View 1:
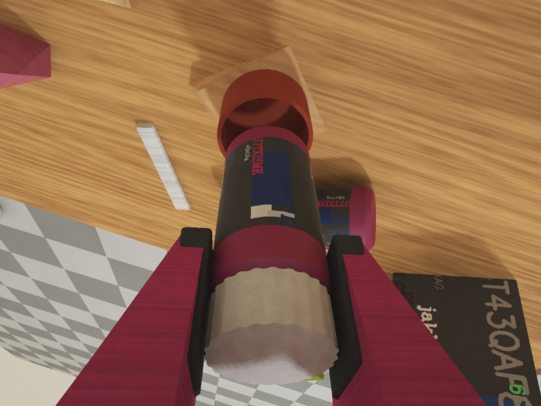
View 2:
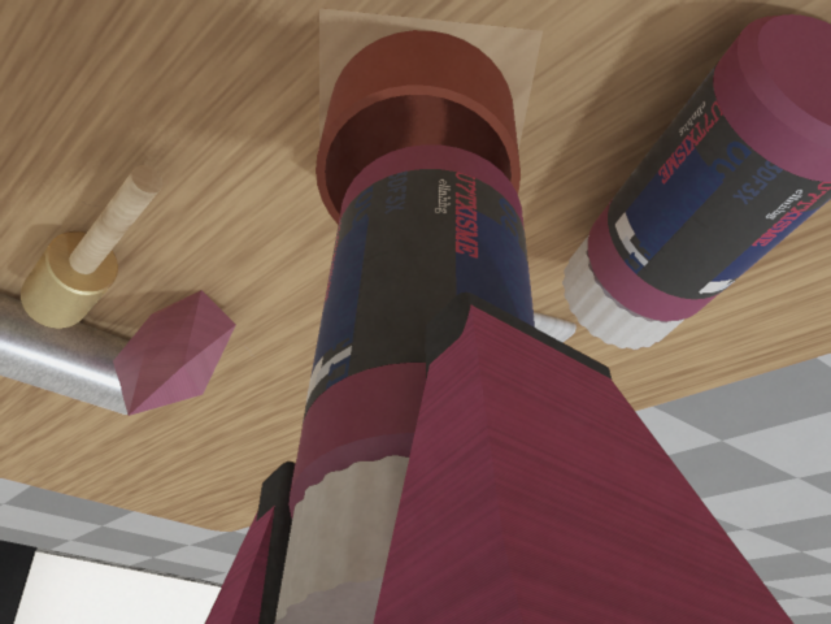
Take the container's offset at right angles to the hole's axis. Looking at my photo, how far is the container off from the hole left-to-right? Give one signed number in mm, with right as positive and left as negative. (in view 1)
+0.7 mm
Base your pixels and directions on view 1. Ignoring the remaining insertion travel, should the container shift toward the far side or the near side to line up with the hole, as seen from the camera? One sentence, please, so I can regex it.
It should shift toward the near side.
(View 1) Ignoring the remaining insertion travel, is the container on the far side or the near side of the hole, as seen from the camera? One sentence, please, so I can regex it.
It is on the far side.
